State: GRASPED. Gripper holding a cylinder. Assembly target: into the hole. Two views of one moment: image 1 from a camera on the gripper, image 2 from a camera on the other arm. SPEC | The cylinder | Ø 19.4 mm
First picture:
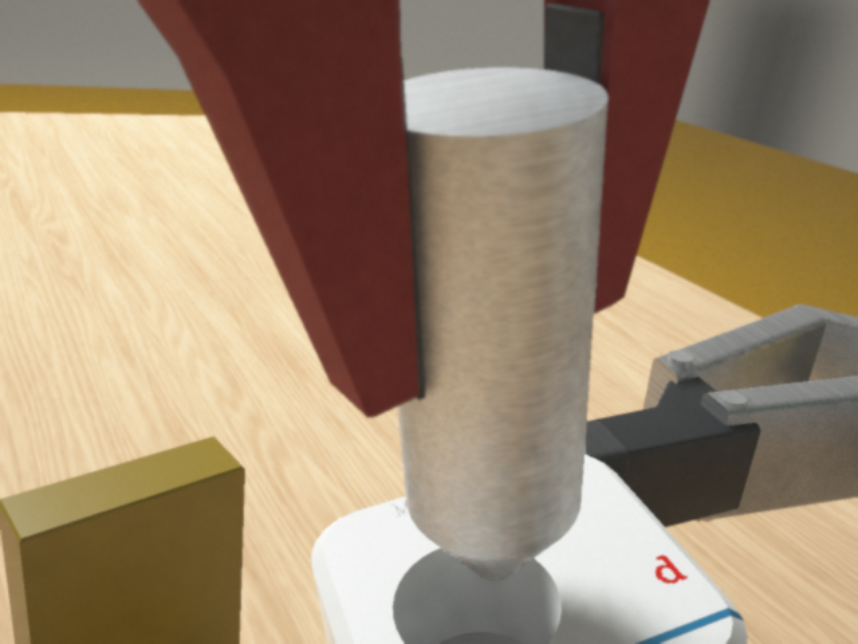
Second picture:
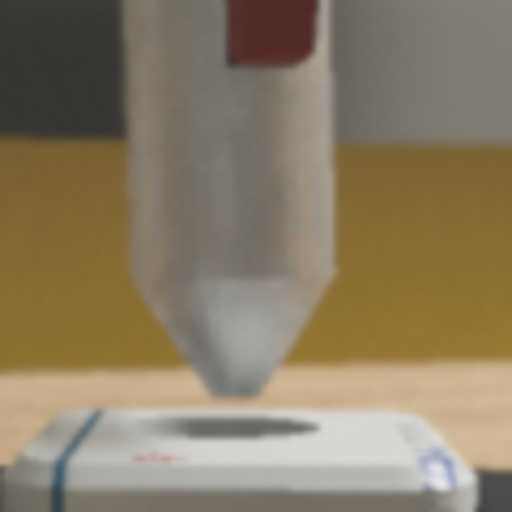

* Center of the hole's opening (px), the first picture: (476, 602)
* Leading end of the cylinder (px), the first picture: (493, 565)
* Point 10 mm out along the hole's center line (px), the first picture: (472, 539)
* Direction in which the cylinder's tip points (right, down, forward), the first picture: [0.05, 0.85, 0.52]
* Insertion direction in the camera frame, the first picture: [0.07, 0.87, 0.49]
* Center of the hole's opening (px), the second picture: (220, 426)
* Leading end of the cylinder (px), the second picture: (236, 396)
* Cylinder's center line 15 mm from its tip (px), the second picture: (232, 240)
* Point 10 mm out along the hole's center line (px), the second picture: (221, 324)
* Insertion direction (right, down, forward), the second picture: [-0.02, 1.00, 0.04]
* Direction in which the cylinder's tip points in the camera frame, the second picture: [0.02, 1.00, 0.04]
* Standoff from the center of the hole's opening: 3 mm
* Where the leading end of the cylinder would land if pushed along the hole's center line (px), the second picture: (235, 430)
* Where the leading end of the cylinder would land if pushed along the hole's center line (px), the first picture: (494, 584)
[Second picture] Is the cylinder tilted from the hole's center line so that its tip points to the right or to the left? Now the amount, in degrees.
2 deg right
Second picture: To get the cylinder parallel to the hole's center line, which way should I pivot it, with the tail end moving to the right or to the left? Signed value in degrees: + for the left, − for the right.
-2
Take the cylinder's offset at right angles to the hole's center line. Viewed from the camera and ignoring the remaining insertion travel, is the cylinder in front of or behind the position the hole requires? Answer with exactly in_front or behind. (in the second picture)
in_front
